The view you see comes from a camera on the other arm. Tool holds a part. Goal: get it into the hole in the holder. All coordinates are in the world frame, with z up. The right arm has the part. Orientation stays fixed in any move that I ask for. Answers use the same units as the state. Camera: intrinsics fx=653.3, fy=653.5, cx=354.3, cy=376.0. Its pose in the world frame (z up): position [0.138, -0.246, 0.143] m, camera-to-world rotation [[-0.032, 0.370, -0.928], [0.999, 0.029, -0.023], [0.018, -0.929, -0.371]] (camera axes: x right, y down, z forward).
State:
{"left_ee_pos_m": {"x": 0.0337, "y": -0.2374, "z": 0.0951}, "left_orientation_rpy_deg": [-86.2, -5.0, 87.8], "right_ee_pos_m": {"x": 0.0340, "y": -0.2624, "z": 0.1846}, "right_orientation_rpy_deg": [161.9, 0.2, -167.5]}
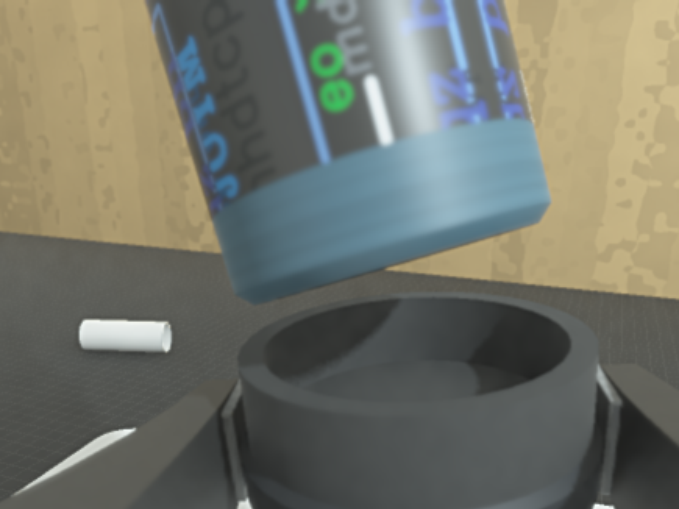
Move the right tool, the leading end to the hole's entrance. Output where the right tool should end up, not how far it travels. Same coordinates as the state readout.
{"x": 0.0264, "y": -0.2586, "z": 0.1716}

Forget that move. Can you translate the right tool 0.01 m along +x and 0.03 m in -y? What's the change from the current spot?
{"x": 0.0100, "y": -0.0300, "z": 0.0000}

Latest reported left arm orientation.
[-86.2, -5.0, 87.8]
